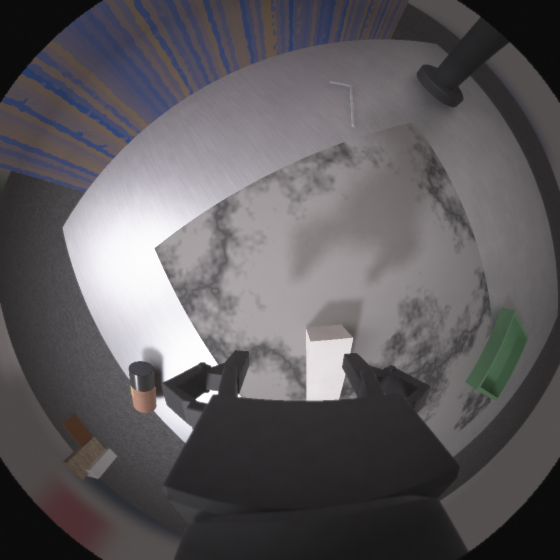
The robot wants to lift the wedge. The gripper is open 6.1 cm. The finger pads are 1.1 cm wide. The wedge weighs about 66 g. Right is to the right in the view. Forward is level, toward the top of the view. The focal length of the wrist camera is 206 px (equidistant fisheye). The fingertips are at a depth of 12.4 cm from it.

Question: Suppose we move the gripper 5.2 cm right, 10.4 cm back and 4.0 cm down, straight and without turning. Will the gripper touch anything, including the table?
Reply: No
